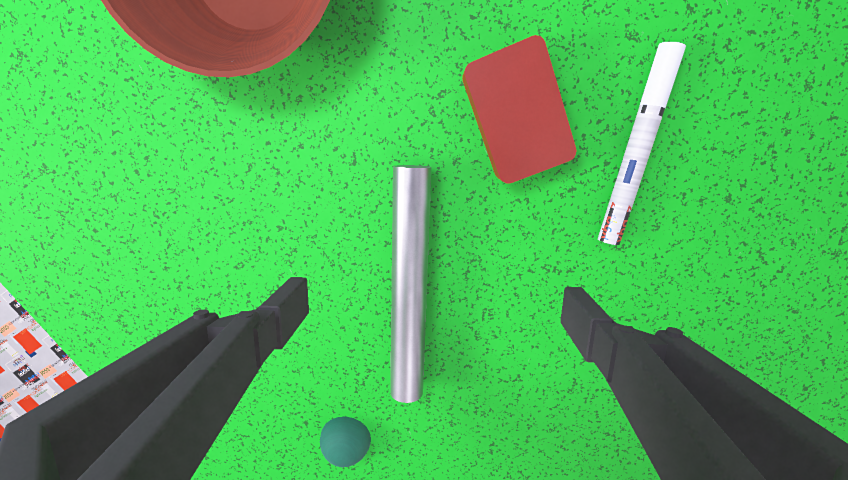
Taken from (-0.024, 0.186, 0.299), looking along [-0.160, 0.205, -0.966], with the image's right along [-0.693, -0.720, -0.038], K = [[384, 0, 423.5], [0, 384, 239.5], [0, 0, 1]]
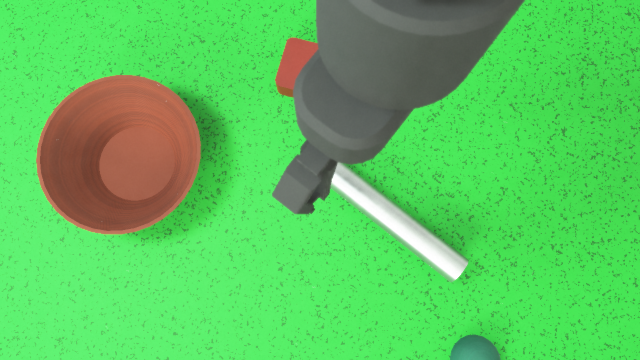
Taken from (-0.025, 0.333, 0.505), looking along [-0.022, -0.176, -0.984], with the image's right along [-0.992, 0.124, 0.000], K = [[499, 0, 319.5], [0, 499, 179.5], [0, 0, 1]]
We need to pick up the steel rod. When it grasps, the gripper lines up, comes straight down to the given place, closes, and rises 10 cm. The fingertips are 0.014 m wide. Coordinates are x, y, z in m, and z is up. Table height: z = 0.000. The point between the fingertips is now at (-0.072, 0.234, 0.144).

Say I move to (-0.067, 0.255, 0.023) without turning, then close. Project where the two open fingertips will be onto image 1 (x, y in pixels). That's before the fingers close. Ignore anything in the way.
(338, 244) and (485, 249)

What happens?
It slips out of the fingers as they lift.

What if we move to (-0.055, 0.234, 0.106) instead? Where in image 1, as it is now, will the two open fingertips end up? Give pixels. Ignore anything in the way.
(308, 244) and (518, 251)

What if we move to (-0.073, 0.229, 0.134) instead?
(325, 280) and (566, 289)
